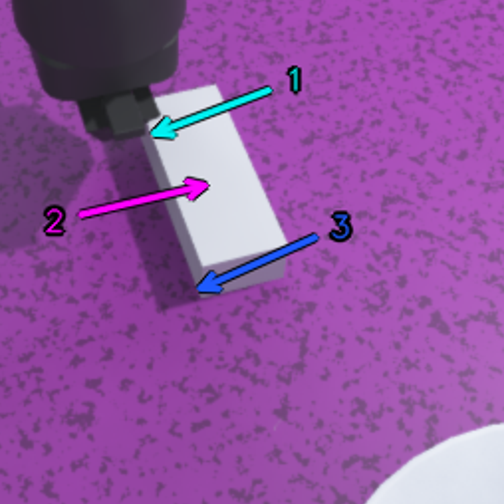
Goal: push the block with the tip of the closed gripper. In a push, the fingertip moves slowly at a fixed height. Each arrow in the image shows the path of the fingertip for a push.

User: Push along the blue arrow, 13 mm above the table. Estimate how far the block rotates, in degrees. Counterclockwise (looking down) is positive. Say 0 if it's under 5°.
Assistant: -39
